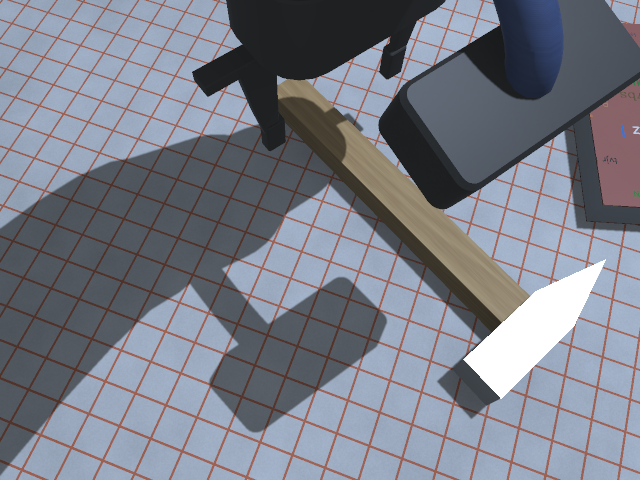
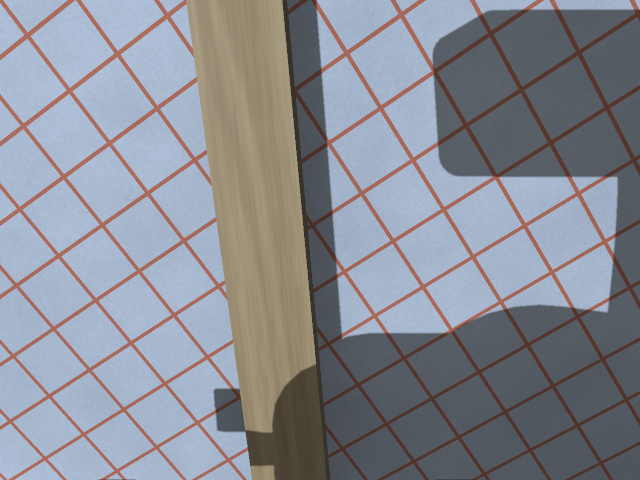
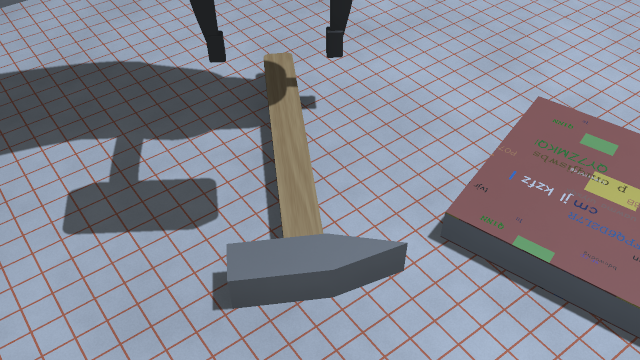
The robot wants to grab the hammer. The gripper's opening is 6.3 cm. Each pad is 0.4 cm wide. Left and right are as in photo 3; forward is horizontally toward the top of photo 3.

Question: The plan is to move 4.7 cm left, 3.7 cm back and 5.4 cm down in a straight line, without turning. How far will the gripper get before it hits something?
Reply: About 3.7 cm
